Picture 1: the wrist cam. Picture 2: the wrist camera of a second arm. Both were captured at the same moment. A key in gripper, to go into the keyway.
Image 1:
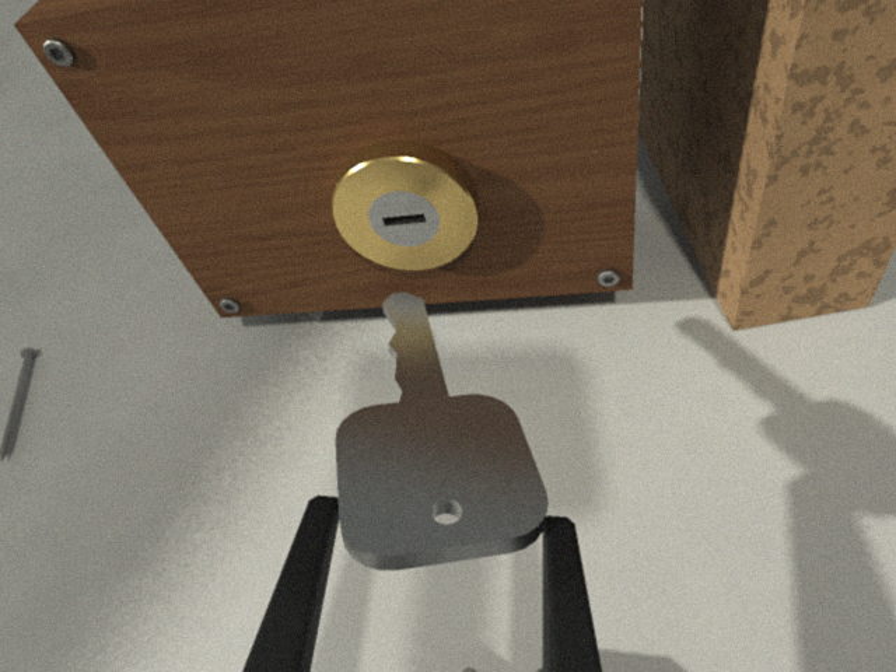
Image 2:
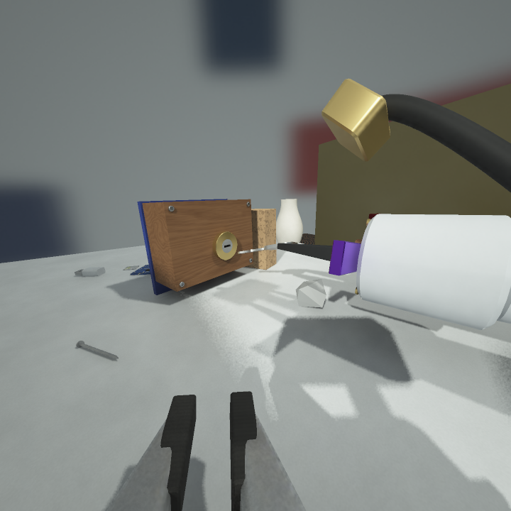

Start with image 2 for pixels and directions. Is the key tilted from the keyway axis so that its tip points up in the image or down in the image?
Down
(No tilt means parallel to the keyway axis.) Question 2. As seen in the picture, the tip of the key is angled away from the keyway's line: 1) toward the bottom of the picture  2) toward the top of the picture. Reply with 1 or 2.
1
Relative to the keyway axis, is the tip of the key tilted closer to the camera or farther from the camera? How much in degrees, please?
Closer, 13°
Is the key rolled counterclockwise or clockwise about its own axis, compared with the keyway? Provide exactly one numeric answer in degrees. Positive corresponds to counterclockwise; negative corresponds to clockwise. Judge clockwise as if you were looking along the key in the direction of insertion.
-12
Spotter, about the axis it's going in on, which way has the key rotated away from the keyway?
Clockwise
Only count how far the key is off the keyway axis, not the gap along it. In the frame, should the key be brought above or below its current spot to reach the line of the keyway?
Above
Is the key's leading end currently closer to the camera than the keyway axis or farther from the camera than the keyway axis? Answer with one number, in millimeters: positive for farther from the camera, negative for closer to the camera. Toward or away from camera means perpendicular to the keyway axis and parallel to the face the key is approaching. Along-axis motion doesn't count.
+1
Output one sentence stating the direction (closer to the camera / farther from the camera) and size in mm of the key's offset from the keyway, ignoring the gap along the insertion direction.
The key is 1 mm farther from the camera.
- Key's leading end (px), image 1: (398, 297)
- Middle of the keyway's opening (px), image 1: (404, 219)
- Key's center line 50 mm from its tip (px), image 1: (442, 497)
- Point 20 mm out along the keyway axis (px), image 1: (390, 291)
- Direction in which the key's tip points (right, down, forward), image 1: [-0.18, -0.58, 0.80]
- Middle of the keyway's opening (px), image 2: (227, 246)
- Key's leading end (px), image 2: (238, 252)
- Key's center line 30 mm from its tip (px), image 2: (265, 248)
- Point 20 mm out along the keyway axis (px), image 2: (240, 248)
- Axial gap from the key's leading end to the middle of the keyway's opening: 17 mm
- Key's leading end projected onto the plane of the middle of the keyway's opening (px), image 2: (227, 250)
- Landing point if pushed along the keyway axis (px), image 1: (409, 238)
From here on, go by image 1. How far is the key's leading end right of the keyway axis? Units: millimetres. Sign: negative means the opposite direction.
+2
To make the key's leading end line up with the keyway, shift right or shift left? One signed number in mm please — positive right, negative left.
-2
